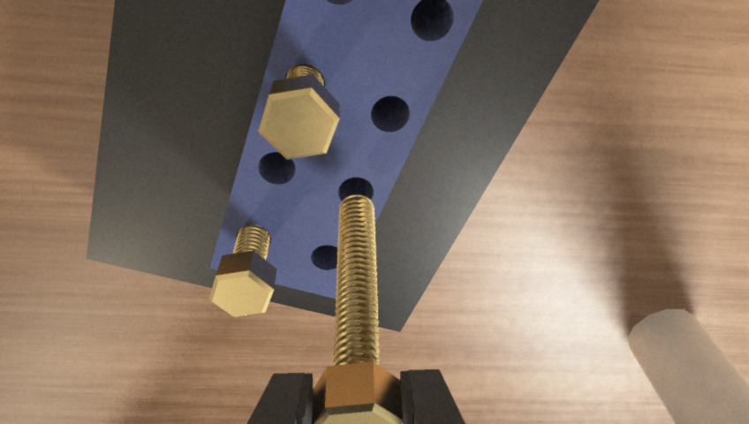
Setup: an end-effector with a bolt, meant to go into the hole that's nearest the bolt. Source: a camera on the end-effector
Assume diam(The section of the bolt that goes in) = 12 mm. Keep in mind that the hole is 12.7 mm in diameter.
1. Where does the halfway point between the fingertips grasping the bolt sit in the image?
(356, 389)
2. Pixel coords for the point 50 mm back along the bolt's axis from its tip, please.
(356, 329)
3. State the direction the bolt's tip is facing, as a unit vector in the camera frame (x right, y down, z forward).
[-0.03, -0.66, 0.75]
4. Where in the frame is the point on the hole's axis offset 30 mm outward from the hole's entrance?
(359, 244)
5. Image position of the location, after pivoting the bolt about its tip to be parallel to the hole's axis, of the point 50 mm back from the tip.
(363, 314)
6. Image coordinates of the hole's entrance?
(355, 192)
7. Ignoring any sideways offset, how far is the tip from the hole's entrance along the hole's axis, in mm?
9.6 mm
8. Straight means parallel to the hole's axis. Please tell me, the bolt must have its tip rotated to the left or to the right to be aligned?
To the left.
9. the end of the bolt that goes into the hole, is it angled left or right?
right
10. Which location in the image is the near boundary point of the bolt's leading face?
(356, 193)
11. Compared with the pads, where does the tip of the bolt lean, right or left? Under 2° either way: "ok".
ok
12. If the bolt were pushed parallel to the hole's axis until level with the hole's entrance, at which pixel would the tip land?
(355, 191)
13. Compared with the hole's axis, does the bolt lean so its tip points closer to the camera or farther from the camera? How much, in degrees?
Closer, 7°
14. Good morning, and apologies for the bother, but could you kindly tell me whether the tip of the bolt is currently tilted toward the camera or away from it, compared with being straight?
Toward
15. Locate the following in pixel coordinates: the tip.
(356, 206)
